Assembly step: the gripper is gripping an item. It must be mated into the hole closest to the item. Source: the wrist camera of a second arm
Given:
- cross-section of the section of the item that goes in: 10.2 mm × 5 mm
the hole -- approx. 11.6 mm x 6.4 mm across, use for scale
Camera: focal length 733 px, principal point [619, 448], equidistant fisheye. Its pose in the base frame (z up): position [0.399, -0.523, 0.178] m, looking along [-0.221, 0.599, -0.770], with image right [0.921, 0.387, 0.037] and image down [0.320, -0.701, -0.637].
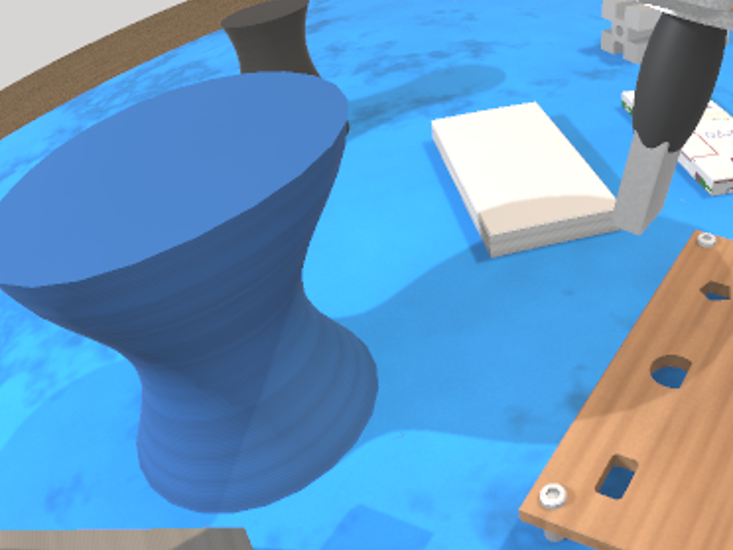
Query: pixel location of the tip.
[636, 216]
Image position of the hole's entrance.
[617, 475]
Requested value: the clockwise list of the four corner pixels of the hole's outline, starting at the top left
[614, 452], [640, 461], [620, 500], [592, 490]
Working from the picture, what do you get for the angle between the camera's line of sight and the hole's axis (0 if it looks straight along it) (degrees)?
37 degrees
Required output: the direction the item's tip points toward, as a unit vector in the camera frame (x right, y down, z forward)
[-0.23, 0.64, 0.73]
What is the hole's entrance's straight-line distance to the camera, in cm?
15.9 cm
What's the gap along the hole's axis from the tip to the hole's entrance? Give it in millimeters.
66.9 mm
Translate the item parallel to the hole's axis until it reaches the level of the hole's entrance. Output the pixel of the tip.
[619, 486]
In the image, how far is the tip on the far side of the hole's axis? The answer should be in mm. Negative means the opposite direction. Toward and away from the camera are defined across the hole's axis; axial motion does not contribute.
-2.8
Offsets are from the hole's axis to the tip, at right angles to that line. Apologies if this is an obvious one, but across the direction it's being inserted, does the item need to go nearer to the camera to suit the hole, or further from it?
further
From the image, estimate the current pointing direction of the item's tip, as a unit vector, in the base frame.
[-0.16, -0.10, -0.98]
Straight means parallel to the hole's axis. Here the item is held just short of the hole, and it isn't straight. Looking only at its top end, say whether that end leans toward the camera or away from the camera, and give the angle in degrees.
Away from the camera, 2°
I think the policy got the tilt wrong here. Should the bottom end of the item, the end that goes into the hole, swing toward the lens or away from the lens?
away
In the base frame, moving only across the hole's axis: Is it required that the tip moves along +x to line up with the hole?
no
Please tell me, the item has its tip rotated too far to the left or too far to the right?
Too far to the left.
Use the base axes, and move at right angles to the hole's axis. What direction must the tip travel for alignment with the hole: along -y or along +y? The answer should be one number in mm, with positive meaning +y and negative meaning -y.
2.4
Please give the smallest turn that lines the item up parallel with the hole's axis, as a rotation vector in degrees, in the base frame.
[6, -9, 0]
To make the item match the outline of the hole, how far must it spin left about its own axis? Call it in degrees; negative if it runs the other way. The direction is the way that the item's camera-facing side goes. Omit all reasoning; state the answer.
0
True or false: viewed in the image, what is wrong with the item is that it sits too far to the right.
True
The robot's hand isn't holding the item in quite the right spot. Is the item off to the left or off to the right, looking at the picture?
It's off to the right.
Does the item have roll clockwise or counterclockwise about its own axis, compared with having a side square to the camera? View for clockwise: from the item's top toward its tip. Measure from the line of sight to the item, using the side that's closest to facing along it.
clockwise
